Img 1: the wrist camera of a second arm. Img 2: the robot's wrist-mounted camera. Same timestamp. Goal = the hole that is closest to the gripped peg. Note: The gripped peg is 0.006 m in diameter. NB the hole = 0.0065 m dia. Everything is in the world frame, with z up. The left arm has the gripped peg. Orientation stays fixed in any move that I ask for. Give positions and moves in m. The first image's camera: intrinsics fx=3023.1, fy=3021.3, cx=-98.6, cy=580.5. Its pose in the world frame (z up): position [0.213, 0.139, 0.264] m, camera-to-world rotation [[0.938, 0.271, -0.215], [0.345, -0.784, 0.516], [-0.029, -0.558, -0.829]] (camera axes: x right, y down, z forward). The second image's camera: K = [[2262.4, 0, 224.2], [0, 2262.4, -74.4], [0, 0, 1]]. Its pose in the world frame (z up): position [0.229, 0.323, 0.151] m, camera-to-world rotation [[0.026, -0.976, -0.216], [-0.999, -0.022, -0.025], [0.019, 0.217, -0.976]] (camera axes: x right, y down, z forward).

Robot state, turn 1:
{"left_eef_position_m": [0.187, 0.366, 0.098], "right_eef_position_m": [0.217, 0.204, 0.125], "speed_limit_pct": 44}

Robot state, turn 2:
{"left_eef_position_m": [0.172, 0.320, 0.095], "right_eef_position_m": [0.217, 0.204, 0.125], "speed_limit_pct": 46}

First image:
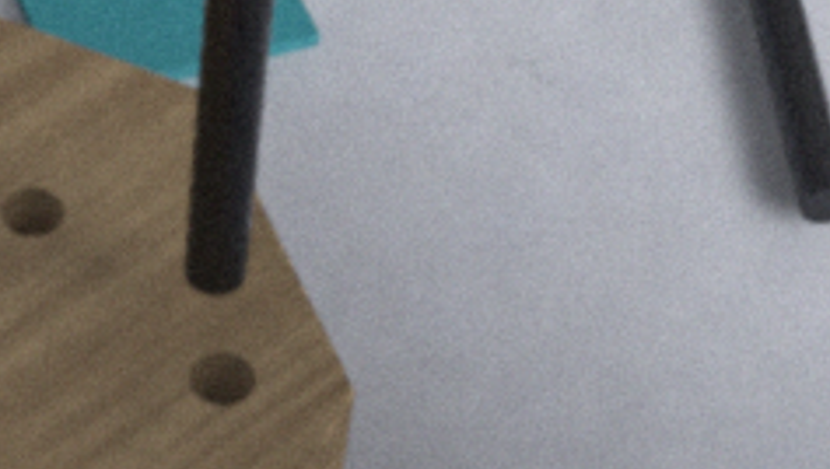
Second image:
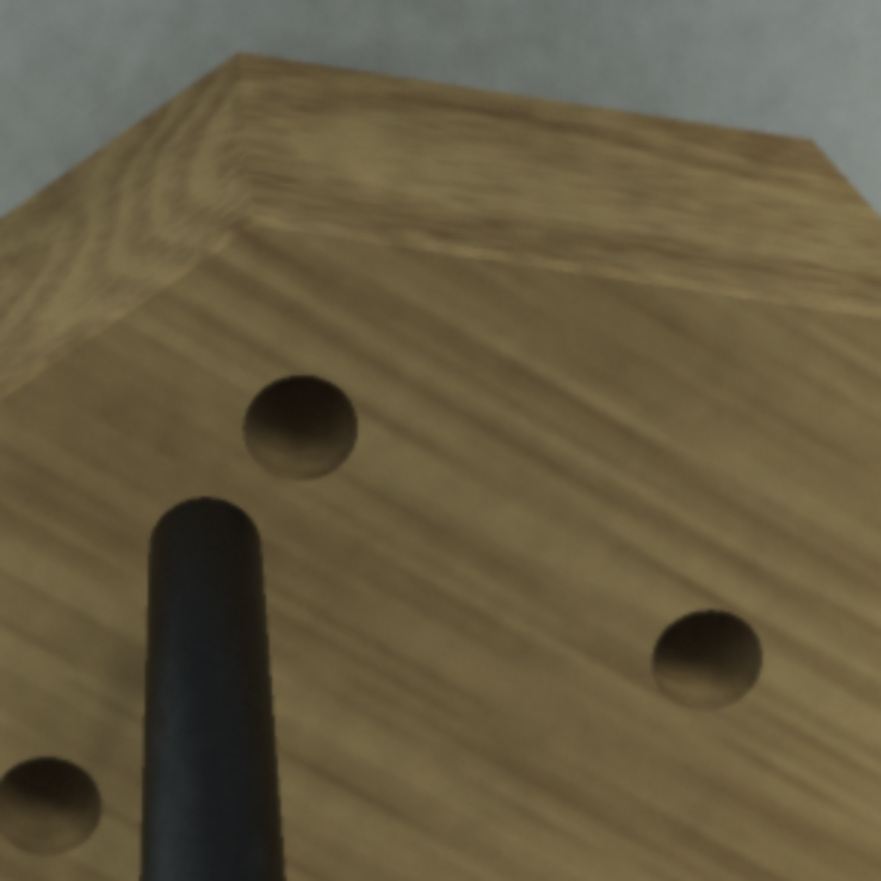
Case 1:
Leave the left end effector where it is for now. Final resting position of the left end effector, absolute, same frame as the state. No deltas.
[0.172, 0.320, 0.095]
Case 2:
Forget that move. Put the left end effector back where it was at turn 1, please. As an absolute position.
[0.187, 0.366, 0.098]
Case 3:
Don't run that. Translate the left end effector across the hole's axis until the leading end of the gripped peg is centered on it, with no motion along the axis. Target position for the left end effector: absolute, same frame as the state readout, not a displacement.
[0.175, 0.315, 0.095]
